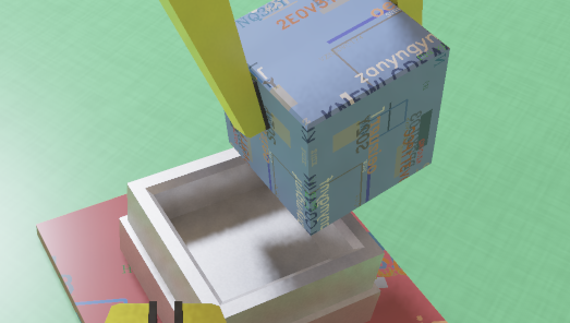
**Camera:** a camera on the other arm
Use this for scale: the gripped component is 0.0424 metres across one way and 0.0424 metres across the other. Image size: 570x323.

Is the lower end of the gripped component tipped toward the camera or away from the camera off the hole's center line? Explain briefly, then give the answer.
If it were straight, the gripped component would be seen about 47° from end-on
It's seen about 38° from end-on
Its upper end leans 47 - 38 = 9° toward the camera, so its lower end points away from the camera
Final answer: Away
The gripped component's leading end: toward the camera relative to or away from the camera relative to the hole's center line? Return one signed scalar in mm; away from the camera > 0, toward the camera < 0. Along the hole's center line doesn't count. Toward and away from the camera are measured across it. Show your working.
Lower end at (326, 154), hole at (251, 216)
Gap along the axis ≈ 11.7 mm
Pushed straight in, it lands at (320, 181)
Its miss has a component of 48.7 px away from the camera
Scale that way ≈ 2.4 px/mm
Offset = 48.7 / 2.4 = 20.3 mm
Final answer: 20.3
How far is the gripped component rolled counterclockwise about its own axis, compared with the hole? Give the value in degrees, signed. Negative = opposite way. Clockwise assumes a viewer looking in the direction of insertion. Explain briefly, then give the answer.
Across its lower end, its midline runs from (270, 187) to (381, 122)
Matched to the hole, that would run from (268, 184) to (383, 124)
So it's rolled about 3° counterclockwise
Final answer: 3
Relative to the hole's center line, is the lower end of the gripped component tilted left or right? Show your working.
Lower end at (326, 154)
30 mm back along its center line: (326, 85)
If it were straight, that would be at (345, 75)
The difference has a component of 17.4 px left
At about 3.74 px/mm, that's 17.4 / 3.74 = 4.7 mm
Its upper end leans asin(4.7 / 30) = 9° that way, so its lower end points right
Final answer: Right
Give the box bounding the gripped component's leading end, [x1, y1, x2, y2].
[232, 83, 427, 234]
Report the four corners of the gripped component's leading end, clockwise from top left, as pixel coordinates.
(232, 144), (340, 83), (427, 164), (311, 234)
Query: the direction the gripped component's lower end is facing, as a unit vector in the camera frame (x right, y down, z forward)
[0.16, 0.59, 0.79]
